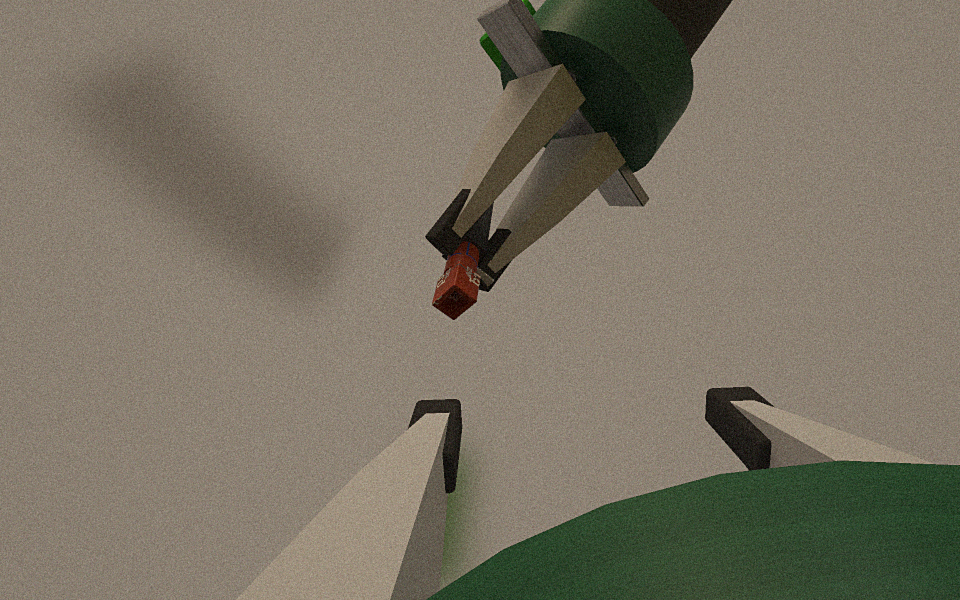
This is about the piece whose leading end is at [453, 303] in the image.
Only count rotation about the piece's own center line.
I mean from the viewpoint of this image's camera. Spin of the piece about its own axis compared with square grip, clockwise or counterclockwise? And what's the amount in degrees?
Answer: Counterclockwise, 11 deg

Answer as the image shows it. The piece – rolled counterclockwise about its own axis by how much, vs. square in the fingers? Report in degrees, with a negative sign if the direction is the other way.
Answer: +11

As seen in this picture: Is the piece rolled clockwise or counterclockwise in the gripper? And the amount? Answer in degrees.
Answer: Counterclockwise, 11 deg

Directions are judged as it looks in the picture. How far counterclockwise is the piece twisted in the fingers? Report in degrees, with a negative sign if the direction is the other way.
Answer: +11
